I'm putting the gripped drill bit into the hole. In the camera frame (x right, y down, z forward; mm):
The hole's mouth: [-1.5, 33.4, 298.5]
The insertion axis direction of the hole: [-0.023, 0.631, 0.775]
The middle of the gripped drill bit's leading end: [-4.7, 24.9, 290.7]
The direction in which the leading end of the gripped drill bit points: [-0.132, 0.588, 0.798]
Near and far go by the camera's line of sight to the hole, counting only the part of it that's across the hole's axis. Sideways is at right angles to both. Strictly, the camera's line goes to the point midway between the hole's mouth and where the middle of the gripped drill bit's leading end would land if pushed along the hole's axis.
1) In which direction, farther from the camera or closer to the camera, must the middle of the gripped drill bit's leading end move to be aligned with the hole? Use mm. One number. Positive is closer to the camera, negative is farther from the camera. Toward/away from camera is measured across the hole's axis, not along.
1.6
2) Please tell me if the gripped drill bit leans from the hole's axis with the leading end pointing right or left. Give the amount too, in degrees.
Left, 6 degrees
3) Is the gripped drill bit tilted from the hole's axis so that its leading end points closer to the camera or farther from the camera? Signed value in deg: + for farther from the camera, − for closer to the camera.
3
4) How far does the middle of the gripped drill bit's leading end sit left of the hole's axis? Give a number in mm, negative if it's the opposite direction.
3.5
